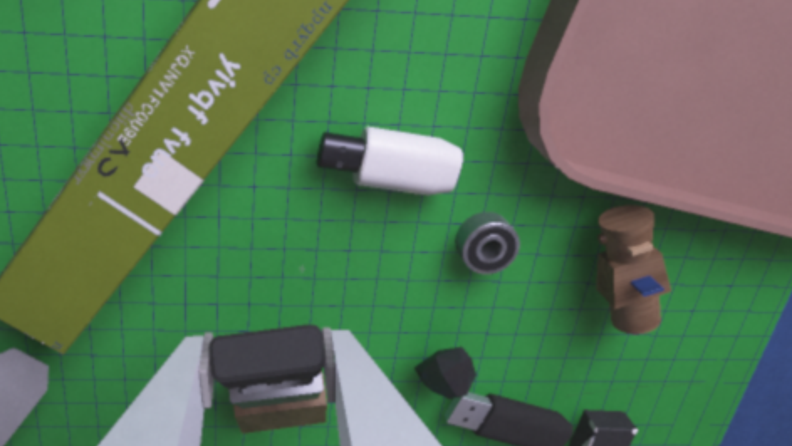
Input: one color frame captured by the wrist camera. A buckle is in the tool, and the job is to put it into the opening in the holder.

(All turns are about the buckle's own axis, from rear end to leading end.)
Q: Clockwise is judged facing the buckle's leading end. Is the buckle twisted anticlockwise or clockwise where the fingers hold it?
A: Clockwise

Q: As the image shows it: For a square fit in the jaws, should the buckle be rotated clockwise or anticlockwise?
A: Clockwise
